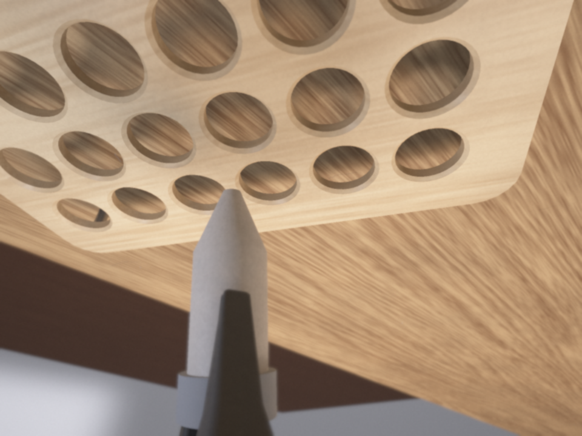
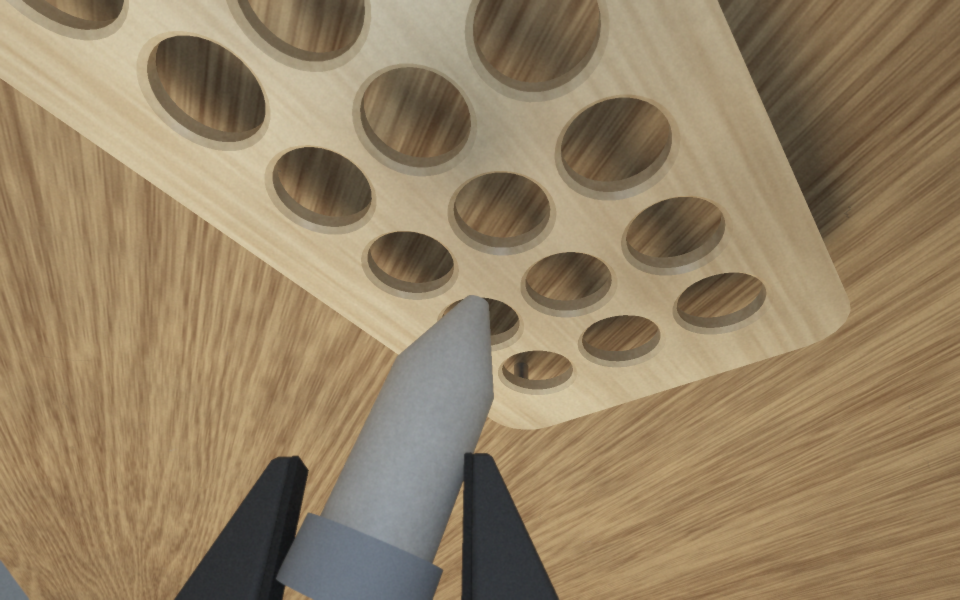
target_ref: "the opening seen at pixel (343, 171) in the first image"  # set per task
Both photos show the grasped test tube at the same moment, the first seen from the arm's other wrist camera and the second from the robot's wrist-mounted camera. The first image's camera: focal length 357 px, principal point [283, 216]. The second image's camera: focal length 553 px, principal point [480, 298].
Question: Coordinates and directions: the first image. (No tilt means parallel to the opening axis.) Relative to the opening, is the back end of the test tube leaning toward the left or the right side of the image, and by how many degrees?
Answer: Toward the right side, 4 degrees
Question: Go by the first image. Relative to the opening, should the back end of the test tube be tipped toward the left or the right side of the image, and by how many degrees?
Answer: Toward the left side, 4 degrees
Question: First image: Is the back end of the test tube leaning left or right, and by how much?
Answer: Right, 4°
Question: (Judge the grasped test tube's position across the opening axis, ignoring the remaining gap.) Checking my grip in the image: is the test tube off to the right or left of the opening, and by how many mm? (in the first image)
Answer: Left, 32 mm
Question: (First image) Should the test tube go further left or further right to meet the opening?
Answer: right
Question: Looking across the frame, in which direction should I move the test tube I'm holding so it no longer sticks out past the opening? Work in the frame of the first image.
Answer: To the right.
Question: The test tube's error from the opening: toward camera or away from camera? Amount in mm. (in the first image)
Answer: Toward camera, 13 mm.
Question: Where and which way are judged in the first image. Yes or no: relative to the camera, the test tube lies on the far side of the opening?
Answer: No
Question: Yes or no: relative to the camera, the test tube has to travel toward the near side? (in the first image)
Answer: No
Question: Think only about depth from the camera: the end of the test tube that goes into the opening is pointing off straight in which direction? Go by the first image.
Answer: Toward the camera
